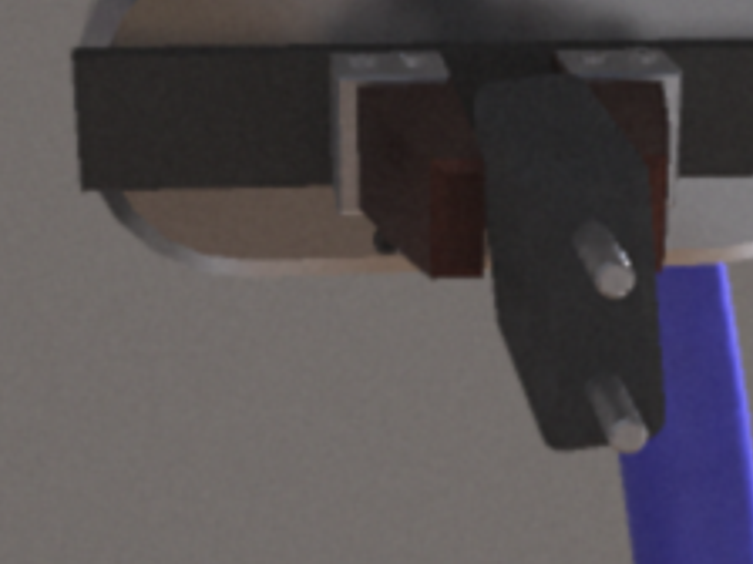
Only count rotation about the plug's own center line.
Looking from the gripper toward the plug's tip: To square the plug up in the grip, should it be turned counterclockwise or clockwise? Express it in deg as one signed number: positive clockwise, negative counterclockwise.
-6.4
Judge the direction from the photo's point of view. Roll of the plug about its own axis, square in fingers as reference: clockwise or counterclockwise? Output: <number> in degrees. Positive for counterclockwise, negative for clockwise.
+6.4
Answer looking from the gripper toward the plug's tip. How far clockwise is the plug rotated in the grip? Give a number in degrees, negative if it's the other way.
+6.4
